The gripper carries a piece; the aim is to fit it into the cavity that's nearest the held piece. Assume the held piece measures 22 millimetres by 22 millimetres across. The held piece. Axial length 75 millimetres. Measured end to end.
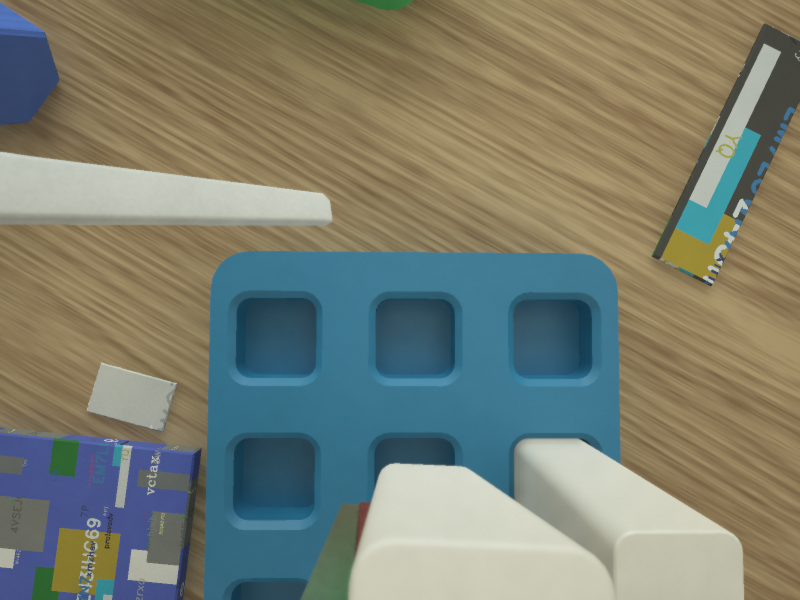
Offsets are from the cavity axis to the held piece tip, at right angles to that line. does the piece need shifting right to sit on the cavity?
no
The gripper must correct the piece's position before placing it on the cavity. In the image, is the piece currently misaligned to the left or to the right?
To the right
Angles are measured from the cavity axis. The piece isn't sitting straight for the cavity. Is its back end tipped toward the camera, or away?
Toward
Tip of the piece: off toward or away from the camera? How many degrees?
Away, 10.7°
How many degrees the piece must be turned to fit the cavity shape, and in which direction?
2.2° counterclockwise
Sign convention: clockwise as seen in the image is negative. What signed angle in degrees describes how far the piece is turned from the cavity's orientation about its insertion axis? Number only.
-2.2
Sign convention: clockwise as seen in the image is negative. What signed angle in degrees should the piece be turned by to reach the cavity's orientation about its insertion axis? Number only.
2.2
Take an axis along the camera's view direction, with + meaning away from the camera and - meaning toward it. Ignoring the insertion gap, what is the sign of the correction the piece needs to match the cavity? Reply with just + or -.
+
